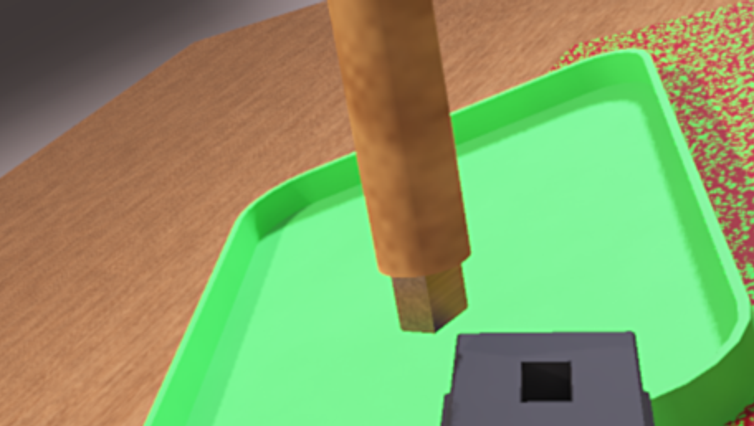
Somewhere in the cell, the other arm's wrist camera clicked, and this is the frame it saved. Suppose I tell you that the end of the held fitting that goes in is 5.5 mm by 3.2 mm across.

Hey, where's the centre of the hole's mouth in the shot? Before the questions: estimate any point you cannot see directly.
(546, 381)

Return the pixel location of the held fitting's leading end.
(435, 320)

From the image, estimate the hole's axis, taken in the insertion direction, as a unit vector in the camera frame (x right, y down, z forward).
[0.02, 0.86, 0.51]

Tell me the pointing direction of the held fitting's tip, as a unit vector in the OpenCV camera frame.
[0.13, 0.90, 0.42]

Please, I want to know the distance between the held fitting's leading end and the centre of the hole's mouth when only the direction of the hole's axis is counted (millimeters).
2 mm

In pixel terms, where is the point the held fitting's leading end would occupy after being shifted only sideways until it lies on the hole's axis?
(546, 356)

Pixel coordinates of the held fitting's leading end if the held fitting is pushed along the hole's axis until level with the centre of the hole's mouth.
(436, 344)

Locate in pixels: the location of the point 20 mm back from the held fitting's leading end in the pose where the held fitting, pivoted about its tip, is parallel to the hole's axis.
(420, 76)

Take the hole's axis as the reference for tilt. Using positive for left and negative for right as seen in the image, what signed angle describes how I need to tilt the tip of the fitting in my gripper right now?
6°

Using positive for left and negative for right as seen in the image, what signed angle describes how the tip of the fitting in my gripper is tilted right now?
-6°

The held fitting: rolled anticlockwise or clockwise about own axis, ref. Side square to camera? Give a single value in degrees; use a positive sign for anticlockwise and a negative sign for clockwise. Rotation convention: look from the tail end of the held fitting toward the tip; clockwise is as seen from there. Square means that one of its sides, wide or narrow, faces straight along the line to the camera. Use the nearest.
-34

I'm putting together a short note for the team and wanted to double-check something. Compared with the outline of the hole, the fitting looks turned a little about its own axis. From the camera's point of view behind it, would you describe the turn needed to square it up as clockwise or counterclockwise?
Counterclockwise

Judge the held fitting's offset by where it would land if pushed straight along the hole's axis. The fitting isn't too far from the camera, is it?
Yes, it is.

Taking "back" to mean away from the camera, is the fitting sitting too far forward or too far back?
too far back

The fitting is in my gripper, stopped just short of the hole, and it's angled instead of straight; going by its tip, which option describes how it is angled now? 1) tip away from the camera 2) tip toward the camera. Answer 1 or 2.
2

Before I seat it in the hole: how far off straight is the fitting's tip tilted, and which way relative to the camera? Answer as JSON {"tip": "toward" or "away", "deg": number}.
{"tip": "toward", "deg": 6}
